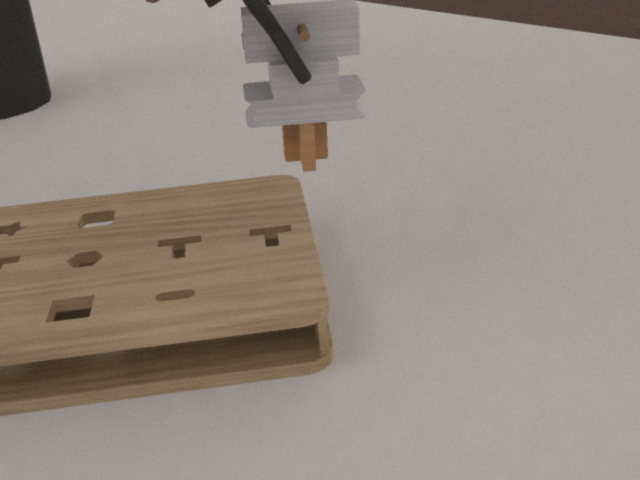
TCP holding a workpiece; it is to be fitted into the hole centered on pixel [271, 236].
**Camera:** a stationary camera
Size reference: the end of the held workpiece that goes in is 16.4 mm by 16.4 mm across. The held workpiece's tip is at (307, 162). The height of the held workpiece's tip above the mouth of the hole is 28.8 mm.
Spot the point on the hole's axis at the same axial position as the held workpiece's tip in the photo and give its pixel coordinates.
(263, 168)
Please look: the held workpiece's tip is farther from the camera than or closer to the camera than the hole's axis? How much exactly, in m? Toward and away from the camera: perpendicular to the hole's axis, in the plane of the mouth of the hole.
0.0011 m farther
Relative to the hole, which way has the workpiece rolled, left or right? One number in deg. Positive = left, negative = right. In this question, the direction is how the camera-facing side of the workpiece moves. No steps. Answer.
0
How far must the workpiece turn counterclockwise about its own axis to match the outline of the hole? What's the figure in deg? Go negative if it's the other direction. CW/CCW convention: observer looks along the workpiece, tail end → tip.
0
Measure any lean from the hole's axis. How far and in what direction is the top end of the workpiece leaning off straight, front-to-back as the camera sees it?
2° toward the camera
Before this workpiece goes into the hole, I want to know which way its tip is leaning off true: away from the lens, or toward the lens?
Away from the lens
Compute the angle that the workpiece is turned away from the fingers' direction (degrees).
28
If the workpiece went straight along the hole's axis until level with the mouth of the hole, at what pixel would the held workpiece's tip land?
(313, 230)
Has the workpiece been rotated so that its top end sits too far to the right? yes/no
yes
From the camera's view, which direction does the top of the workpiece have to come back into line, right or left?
Left
